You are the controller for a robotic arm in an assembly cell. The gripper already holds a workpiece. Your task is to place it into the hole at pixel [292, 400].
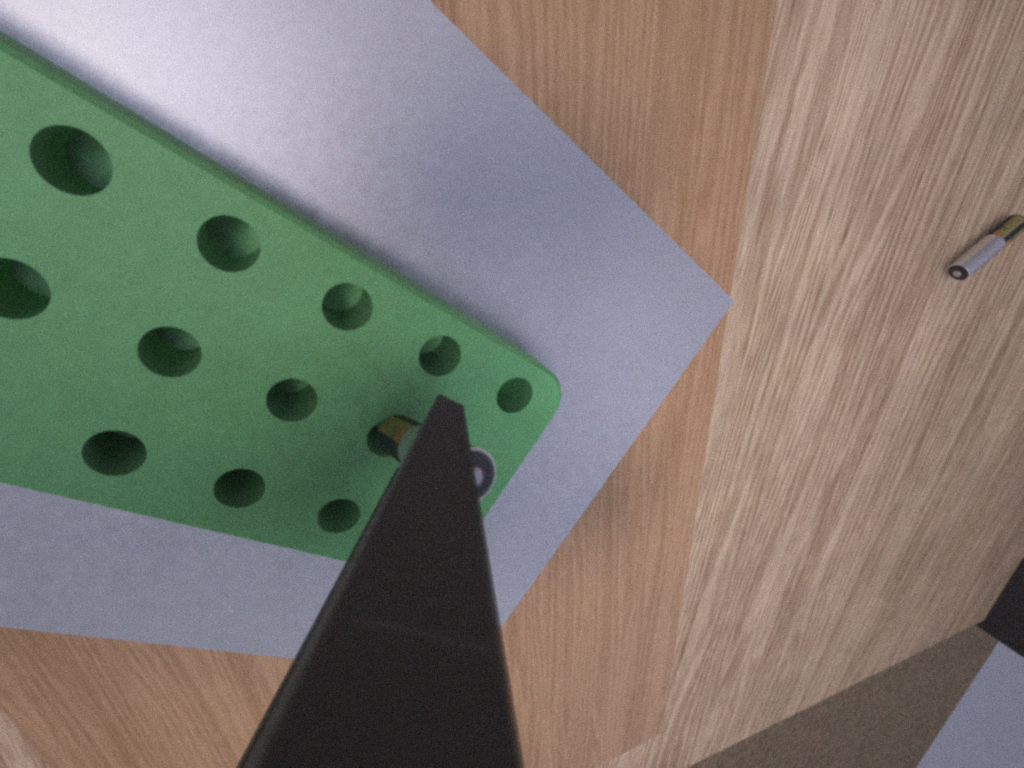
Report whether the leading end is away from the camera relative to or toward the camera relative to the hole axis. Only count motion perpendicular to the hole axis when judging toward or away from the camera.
Away

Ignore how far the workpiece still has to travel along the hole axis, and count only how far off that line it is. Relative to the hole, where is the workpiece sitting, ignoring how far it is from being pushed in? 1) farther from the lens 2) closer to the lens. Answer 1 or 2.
1

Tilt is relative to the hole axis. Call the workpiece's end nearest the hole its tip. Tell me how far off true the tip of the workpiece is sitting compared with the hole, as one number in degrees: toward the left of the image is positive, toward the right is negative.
10°

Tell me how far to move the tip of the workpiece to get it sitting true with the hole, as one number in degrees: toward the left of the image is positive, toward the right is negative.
-10°

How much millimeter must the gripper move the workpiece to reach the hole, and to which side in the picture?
21.4 mm to the left

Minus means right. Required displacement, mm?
21.4 mm

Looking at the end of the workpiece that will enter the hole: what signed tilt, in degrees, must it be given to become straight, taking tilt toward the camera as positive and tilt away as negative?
16°
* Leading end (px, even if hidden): (396, 434)
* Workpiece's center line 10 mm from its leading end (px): (409, 441)
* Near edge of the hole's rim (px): (285, 379)
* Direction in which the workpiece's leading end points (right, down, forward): [-0.51, -0.08, 0.86]
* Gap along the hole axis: 3.7 mm
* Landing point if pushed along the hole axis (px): (393, 428)
